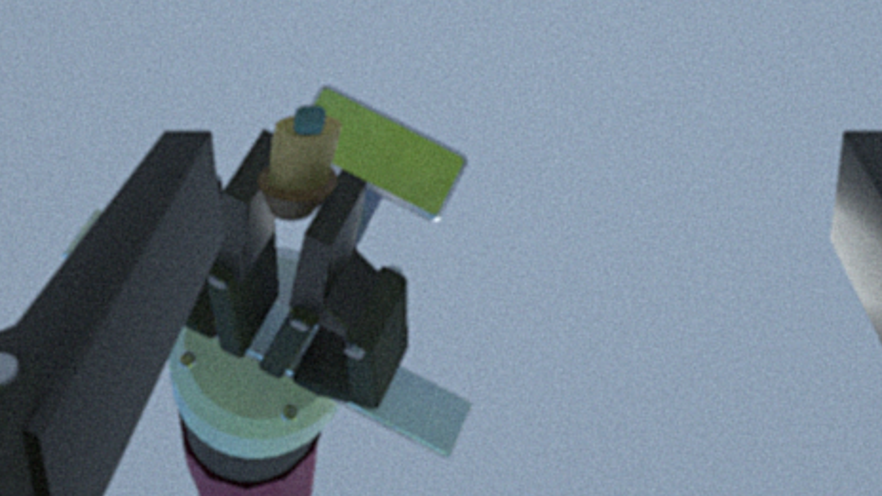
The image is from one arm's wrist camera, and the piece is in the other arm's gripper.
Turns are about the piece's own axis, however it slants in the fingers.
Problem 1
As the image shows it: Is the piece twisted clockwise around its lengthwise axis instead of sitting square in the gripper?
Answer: no
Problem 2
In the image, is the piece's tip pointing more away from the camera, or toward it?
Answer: toward
